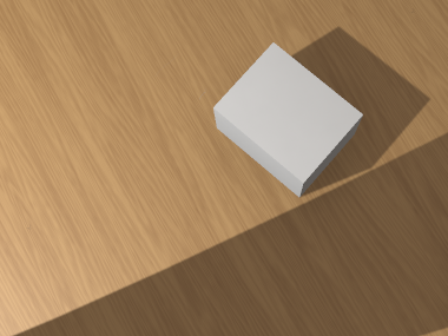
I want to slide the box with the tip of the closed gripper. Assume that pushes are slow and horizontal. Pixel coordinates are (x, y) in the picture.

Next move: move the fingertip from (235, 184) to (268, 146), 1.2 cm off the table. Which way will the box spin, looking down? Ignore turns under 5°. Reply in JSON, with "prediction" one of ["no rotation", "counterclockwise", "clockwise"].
{"prediction": "no rotation"}
